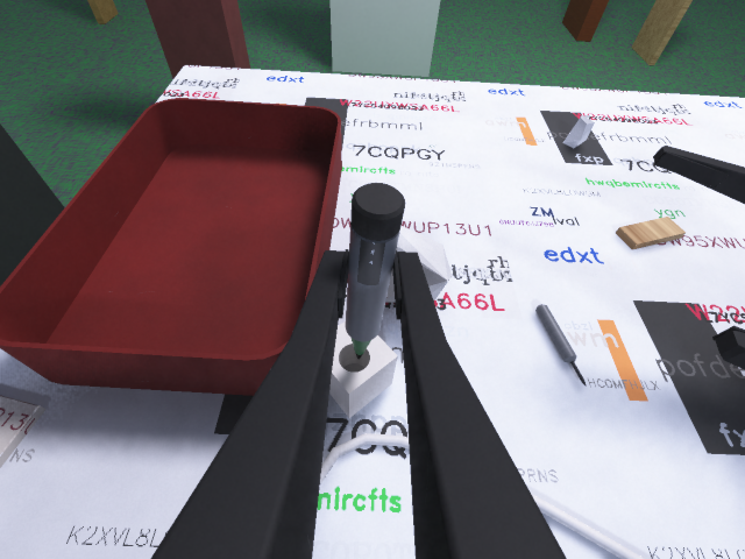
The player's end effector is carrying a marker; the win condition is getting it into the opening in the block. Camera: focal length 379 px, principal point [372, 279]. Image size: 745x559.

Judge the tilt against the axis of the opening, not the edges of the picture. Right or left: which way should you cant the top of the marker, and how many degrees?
Left, 2 degrees
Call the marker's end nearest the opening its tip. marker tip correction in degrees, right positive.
2
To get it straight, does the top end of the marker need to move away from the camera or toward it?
Away
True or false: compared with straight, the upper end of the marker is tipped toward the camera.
True
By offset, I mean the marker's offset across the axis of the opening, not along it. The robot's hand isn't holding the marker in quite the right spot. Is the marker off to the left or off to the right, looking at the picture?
It's off to the right.
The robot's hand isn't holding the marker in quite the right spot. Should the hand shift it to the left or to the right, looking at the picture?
It should shift it to the left.
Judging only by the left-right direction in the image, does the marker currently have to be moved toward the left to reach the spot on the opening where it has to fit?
Yes
